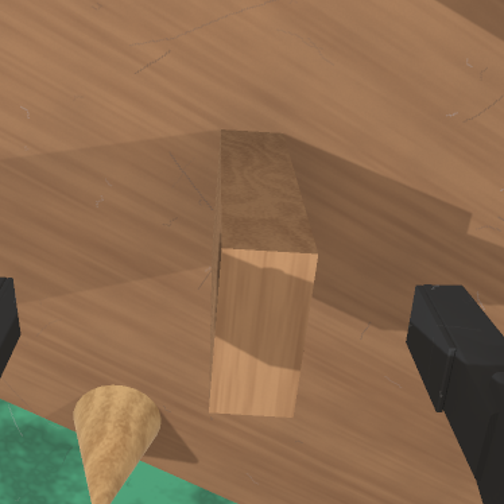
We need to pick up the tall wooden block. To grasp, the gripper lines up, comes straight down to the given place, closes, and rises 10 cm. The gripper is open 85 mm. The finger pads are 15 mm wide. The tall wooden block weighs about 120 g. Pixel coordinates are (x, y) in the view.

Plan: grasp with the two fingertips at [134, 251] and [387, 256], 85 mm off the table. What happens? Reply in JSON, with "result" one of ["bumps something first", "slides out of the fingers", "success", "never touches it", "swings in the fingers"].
{"result": "success"}
